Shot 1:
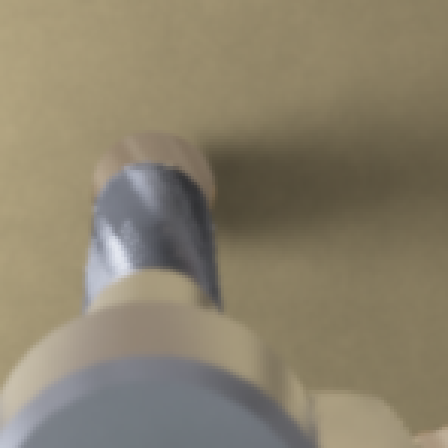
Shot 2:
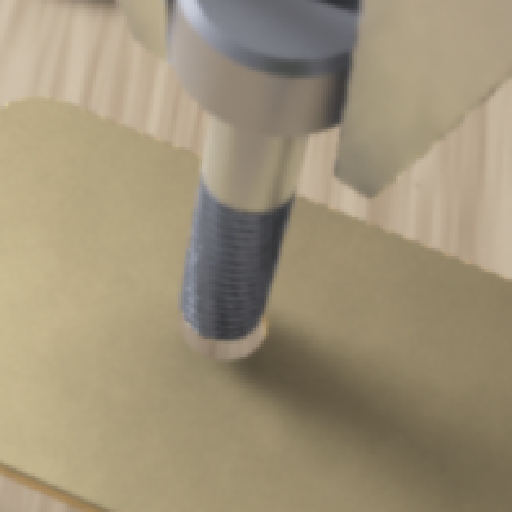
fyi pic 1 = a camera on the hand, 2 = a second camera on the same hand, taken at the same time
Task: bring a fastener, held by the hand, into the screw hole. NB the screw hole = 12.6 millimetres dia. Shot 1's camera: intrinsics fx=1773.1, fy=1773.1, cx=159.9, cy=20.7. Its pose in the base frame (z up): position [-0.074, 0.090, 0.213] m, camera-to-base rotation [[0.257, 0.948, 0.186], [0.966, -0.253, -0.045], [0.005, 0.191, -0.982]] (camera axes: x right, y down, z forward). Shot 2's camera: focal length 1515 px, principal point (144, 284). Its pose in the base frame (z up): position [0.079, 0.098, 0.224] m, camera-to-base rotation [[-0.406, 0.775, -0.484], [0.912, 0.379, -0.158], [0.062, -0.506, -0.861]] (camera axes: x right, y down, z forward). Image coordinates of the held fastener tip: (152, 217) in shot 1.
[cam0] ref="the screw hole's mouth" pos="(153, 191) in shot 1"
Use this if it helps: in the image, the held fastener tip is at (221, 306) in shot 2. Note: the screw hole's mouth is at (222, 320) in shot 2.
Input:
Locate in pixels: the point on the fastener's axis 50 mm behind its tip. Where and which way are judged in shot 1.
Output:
(152, 426)

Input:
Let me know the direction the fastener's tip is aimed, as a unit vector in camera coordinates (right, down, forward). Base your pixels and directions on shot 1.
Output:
[0.00, -0.19, 0.98]

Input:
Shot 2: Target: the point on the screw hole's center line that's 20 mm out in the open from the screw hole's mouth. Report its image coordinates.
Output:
(239, 245)

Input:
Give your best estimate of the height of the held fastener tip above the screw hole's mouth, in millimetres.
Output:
5.3 mm

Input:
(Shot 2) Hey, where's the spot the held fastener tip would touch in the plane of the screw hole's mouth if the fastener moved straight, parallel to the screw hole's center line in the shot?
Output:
(217, 325)

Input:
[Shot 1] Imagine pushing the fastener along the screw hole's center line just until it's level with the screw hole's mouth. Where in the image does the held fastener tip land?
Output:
(152, 201)

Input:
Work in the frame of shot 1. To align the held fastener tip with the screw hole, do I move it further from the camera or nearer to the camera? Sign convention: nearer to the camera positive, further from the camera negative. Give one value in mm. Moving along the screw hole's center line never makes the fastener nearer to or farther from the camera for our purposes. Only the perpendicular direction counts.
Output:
1.1

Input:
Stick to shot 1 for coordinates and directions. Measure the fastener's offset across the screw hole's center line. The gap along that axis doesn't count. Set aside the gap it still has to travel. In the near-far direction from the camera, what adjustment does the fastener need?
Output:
Move it nearer the camera.

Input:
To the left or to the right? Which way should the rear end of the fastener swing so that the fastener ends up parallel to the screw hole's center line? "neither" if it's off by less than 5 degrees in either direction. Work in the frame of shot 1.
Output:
neither
